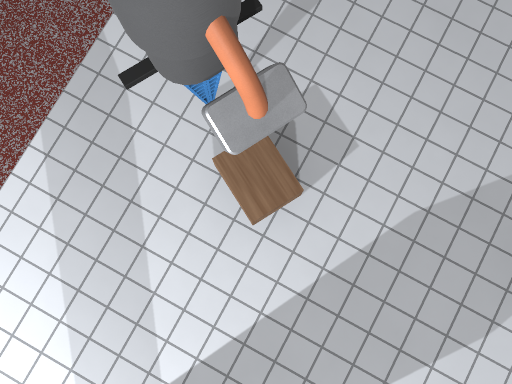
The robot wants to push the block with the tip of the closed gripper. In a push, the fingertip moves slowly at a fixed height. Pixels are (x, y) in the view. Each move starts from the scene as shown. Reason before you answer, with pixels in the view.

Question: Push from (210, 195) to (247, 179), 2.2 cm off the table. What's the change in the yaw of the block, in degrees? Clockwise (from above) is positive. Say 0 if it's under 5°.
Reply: Center of mass: (257, 177)
The line of the push goes through the center of mass.
That leaves almost no lever to turn it.
Answer: 0

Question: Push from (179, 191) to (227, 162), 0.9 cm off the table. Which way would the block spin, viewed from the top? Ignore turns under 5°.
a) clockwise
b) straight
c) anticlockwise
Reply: Center of mass: (257, 177)
Looking along the push, its line passes 2.6 cm left of the center of mass.
Pushing on the left turns it clockwise.
Answer: a

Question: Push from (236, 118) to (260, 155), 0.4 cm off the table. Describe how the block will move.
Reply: Center of mass: (257, 177)
Looking along the push, its line passes 1.4 cm left of the center of mass.
Pushing on the left turns it clockwise.
Answer: It slides, and turns clockwise by about 5° (seen from above).
